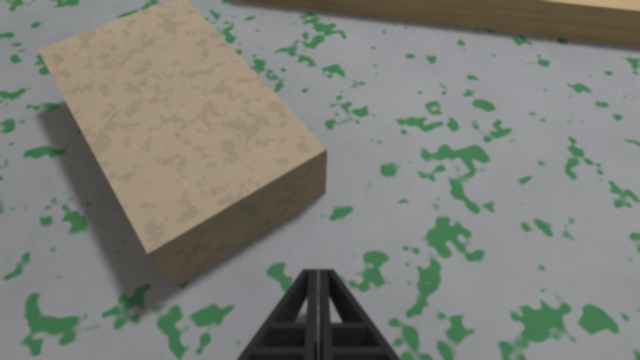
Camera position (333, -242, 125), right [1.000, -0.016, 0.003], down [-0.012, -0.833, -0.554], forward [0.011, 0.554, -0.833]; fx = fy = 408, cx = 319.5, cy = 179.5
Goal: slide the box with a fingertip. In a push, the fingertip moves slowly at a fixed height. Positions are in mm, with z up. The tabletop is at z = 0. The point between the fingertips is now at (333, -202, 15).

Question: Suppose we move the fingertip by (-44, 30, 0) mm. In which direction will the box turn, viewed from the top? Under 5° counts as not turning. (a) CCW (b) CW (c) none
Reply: b

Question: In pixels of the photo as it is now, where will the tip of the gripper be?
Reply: (178, 191)

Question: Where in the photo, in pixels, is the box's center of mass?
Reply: (179, 120)

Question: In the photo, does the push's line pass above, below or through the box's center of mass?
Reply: Below it

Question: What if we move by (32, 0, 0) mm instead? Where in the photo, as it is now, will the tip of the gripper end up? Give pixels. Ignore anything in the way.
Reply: (433, 278)

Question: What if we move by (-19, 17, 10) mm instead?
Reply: (250, 208)
